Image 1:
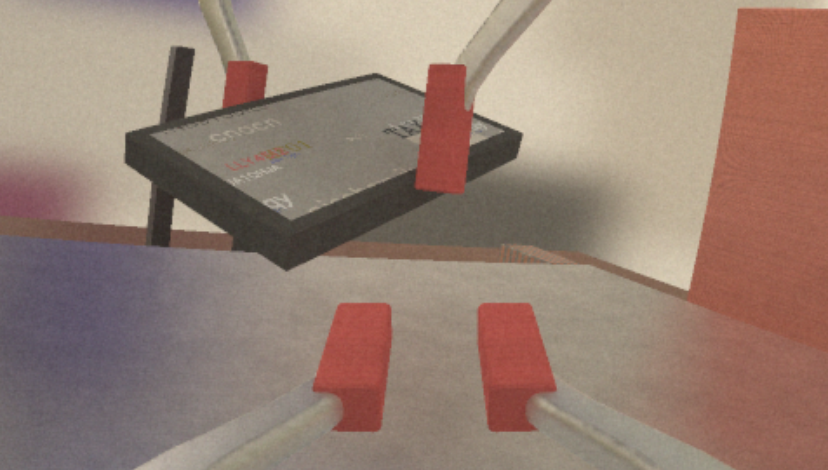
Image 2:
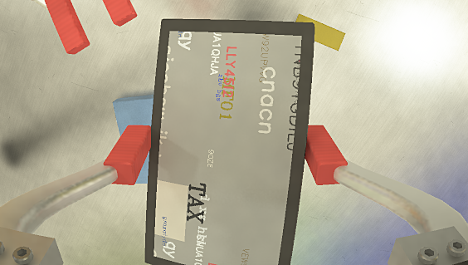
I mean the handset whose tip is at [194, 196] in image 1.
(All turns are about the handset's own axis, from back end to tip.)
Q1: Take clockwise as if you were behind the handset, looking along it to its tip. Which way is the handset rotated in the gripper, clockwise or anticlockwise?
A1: Anticlockwise
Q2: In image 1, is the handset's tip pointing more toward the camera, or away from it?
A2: Toward
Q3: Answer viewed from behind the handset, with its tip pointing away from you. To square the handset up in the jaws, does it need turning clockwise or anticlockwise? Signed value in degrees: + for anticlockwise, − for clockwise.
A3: -16
